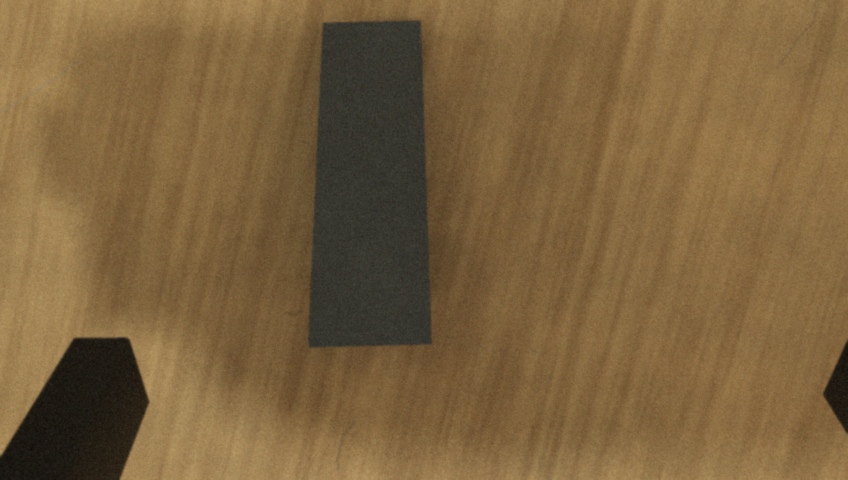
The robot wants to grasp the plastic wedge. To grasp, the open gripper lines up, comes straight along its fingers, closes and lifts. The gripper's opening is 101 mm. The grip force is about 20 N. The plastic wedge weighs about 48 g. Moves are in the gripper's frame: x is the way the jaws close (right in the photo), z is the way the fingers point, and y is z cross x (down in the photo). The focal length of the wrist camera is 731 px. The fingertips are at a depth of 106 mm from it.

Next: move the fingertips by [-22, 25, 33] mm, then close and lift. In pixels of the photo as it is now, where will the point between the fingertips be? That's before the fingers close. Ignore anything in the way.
[358, 339]

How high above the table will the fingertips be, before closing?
56 mm

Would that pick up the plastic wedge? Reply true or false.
false

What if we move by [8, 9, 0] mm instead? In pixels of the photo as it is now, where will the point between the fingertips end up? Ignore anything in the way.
[537, 407]
